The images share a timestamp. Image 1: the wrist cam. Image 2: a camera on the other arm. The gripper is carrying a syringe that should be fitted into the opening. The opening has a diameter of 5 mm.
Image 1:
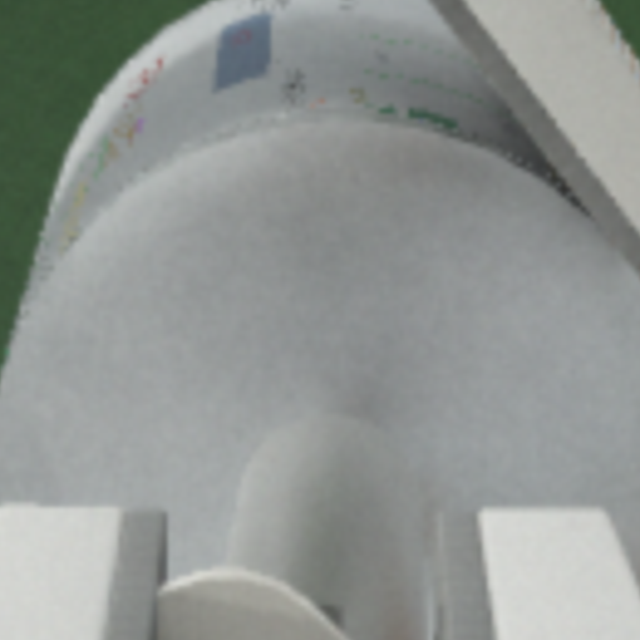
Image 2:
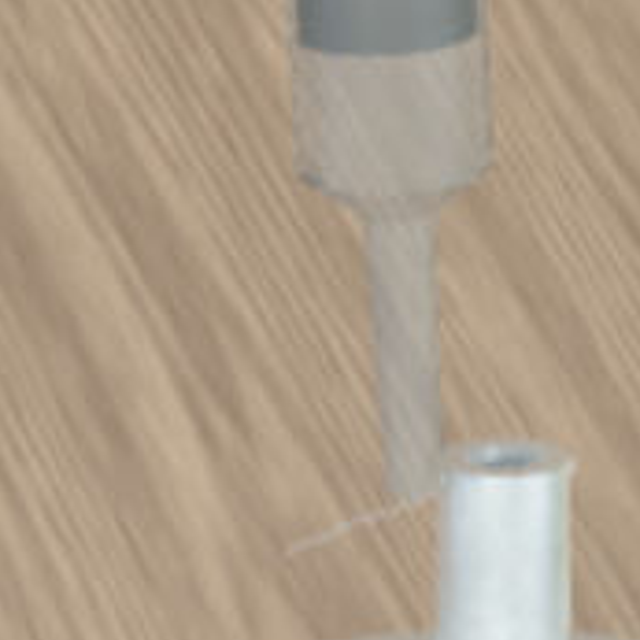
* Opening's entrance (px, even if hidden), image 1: [346, 581]
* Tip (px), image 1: [334, 440]
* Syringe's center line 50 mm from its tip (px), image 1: [321, 631]
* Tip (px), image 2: [414, 486]
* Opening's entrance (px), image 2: [503, 456]
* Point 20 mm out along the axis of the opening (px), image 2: [507, 154]
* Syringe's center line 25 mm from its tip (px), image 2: [391, 95]
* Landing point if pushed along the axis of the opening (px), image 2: [413, 499]
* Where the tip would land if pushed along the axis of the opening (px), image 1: [334, 436]

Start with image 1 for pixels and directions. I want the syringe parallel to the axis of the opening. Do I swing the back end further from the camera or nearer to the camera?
Further

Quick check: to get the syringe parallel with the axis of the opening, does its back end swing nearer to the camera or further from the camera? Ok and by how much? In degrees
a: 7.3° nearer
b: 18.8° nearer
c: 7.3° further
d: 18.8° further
c

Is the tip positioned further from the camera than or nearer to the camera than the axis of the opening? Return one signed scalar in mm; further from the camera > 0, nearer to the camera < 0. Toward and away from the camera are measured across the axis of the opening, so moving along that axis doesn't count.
-10.6

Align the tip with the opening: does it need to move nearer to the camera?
No

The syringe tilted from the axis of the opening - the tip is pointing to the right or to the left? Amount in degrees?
Right, 1.1°

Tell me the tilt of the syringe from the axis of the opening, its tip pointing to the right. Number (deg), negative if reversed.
1.1

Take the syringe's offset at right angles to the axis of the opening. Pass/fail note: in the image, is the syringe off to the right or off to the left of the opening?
Off to the left

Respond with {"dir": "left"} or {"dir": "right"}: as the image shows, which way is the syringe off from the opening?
{"dir": "left"}

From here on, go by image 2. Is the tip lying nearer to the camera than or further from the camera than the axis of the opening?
Nearer

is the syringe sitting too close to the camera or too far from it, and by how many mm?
too close to the camera, 9.0 mm
